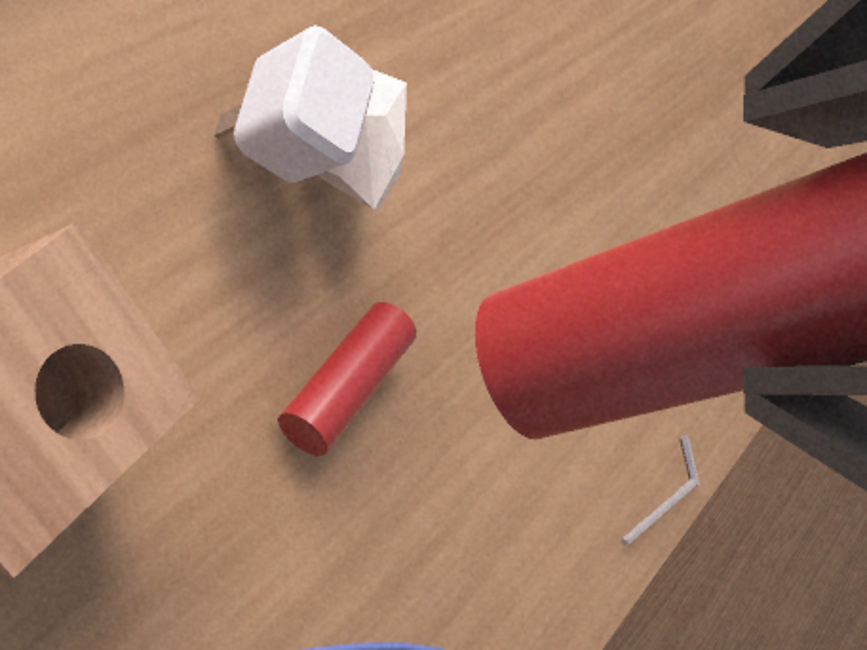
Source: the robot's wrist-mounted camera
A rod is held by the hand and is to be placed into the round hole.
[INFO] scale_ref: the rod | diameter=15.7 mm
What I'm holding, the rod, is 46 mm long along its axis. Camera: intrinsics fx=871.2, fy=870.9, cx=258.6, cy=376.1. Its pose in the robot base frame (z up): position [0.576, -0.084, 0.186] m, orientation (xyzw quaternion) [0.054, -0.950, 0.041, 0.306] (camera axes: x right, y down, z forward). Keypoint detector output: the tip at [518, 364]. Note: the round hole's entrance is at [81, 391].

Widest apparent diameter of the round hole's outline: 96 px
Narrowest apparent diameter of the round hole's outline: 89 px
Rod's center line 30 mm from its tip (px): [854, 262]
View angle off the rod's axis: 63°
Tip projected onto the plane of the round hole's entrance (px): [150, 390]
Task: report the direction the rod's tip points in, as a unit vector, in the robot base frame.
[0.13, 0.24, -0.96]
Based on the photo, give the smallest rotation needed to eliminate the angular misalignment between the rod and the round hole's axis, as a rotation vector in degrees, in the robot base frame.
[-14, 7, 0]
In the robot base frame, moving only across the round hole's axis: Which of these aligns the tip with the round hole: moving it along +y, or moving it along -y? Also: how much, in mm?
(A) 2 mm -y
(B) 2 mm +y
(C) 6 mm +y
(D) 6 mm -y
B
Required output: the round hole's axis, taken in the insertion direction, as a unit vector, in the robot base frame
[0.00, 0.00, -1.00]
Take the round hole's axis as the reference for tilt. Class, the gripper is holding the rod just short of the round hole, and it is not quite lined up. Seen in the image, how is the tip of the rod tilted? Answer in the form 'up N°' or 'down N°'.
down 12°
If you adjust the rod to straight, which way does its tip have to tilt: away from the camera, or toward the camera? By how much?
Away from the camera, 10 degrees
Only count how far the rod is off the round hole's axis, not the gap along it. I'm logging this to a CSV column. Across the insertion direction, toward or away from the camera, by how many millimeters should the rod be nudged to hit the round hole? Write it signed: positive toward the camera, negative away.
13
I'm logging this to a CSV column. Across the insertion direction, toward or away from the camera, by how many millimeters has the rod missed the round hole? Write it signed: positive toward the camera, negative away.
-13
